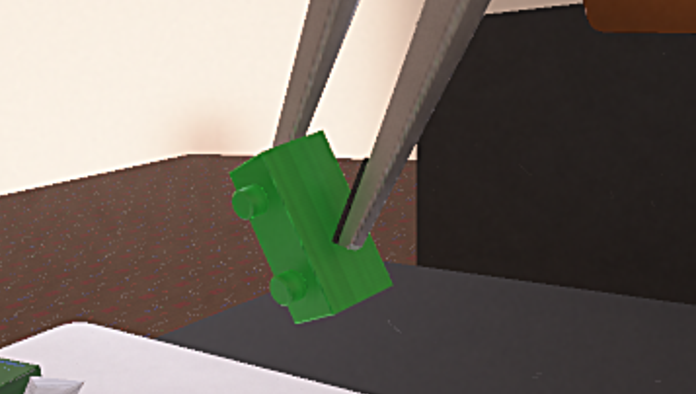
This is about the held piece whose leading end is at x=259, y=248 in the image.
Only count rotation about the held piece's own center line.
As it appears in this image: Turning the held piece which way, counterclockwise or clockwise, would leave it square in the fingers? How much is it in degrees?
clockwise, 29 deg
